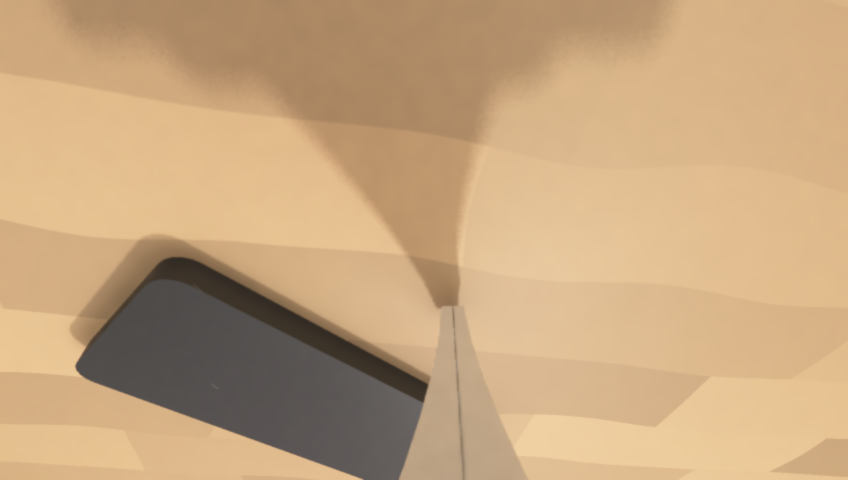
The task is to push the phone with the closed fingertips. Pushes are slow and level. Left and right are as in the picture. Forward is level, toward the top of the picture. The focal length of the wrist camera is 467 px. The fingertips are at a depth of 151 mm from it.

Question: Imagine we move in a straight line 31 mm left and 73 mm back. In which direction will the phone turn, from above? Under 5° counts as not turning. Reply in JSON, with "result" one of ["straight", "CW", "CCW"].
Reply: {"result": "CW"}
